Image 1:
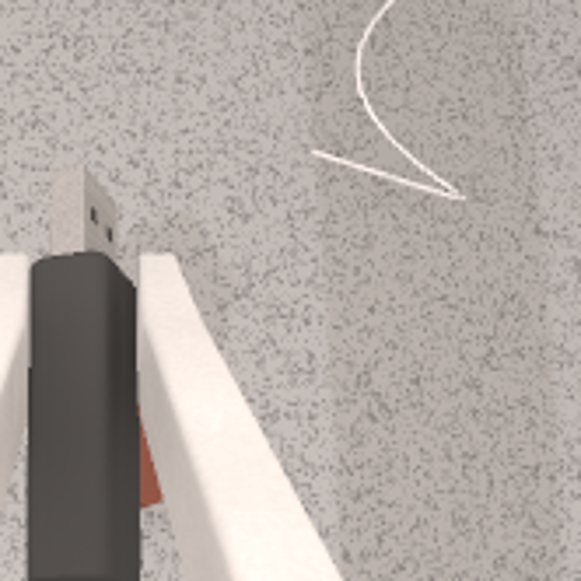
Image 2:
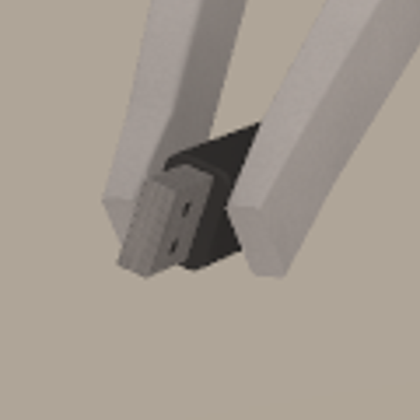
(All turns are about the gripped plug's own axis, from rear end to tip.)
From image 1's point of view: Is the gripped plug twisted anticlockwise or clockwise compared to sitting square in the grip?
Anticlockwise
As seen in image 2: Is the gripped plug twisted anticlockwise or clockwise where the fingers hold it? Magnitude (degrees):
21 degrees clockwise
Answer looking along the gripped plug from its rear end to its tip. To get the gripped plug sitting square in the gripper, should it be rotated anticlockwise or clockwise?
Clockwise
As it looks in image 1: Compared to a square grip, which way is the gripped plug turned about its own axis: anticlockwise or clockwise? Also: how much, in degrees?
21 degrees anticlockwise
